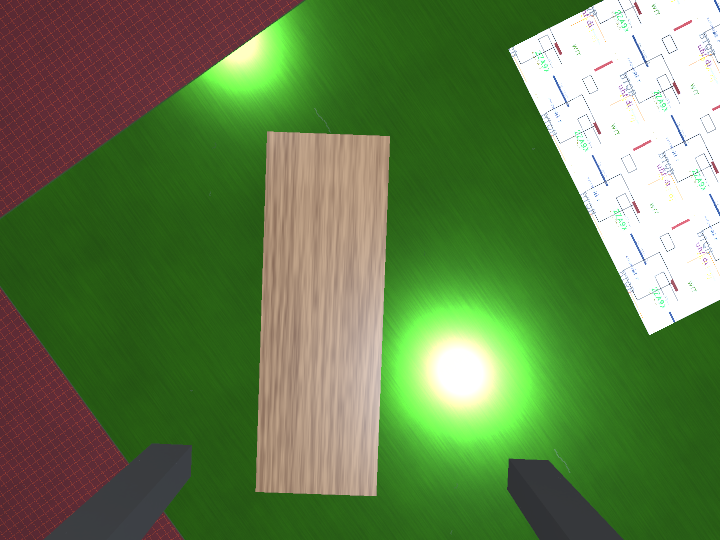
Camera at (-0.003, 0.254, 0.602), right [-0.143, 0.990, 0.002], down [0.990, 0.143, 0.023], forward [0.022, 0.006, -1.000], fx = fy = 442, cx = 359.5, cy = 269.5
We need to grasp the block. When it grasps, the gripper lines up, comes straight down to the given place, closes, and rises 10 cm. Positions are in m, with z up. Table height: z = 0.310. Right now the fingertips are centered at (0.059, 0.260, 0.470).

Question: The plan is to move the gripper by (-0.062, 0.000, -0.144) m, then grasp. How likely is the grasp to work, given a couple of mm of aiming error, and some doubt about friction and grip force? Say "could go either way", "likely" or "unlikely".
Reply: unlikely

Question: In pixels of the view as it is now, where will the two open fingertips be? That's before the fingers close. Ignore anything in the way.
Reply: (292, 257) and (444, 264)

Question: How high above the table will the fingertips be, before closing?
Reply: 0.016 m
